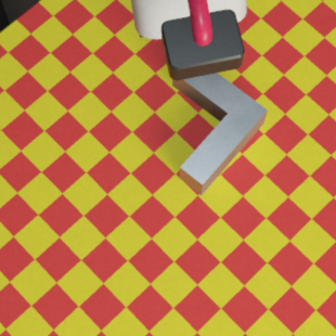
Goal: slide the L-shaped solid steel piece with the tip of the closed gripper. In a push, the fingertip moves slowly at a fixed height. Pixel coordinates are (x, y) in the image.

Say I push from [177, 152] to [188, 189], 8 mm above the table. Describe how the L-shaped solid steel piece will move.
It slides, and turns counterclockwise by about 15° (seen from above).
